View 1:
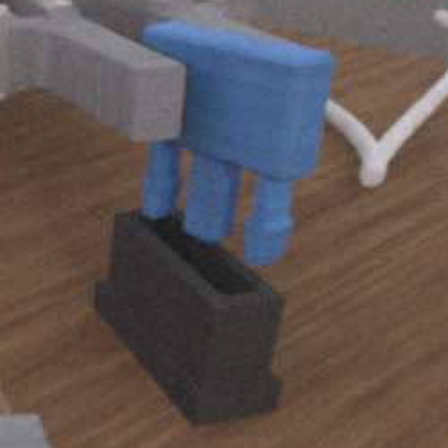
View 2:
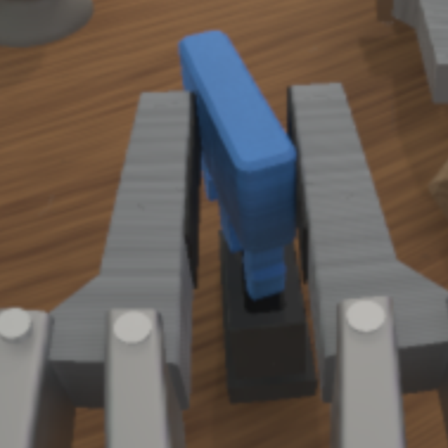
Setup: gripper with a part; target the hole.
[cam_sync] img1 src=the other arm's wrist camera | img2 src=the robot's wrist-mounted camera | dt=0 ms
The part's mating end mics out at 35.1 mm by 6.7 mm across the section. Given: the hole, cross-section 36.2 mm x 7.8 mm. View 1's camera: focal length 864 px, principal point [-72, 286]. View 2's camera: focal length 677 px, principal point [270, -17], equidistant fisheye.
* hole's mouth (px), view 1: [192, 249]
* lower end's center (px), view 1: [207, 234]
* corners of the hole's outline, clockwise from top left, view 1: [134, 215], [166, 211], [260, 290], [223, 296]
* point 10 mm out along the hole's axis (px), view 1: [199, 205]
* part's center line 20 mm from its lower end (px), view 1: [219, 139]
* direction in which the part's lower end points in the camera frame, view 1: [0.04, 0.89, 0.46]
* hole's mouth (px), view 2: [258, 245]
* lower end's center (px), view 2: [242, 237]
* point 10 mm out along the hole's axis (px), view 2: [255, 211]
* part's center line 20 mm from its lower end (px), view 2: [236, 169]
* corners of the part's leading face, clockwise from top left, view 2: [204, 191], [233, 183], [285, 290], [252, 300]
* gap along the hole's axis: 2.9 mm
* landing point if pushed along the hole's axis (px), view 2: [243, 247]
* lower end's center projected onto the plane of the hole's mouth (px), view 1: [205, 247]
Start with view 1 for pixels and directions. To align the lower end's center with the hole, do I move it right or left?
left
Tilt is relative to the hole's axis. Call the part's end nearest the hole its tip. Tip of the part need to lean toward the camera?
No
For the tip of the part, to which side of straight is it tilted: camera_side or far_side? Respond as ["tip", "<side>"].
["tip", "camera_side"]
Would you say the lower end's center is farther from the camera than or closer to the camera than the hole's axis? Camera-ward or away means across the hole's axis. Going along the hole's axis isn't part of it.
farther
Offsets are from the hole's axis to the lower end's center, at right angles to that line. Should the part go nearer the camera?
Yes
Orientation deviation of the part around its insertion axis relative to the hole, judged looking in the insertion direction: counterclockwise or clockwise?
counterclockwise
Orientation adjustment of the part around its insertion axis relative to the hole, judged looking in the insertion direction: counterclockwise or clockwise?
clockwise
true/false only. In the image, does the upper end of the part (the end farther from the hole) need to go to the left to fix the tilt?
false
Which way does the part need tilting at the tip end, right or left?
Left
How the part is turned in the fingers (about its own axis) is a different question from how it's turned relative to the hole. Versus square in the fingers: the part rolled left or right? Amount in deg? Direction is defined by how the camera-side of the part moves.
17 deg right
